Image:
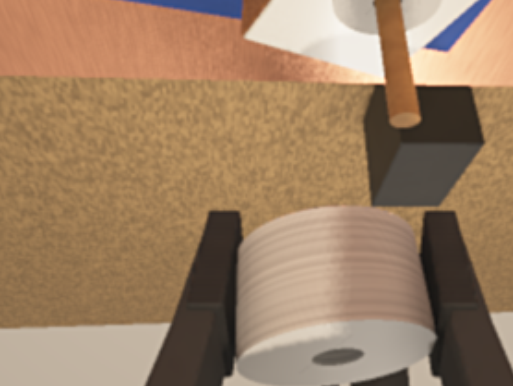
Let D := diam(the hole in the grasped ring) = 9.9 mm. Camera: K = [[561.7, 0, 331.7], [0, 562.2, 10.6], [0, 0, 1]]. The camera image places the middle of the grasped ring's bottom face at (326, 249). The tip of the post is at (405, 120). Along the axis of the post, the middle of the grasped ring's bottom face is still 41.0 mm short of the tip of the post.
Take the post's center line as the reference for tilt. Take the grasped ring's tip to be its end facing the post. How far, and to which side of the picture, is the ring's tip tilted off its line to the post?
4° to the left

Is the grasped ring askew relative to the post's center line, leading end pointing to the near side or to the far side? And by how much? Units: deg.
7 degrees to the far side

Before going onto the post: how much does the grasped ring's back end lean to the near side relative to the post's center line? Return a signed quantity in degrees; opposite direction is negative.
7

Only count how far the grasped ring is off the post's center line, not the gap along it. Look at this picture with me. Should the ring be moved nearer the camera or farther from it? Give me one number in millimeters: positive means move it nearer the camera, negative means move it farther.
-23.9 mm
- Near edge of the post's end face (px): (405, 112)
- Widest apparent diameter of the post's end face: 31 px
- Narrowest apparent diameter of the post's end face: 14 px
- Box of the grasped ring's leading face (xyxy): [237, 204, 413, 285]
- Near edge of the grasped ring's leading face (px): (315, 207)
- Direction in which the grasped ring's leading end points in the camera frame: [-0.11, -0.68, 0.72]
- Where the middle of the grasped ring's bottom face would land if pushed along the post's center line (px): (319, 84)
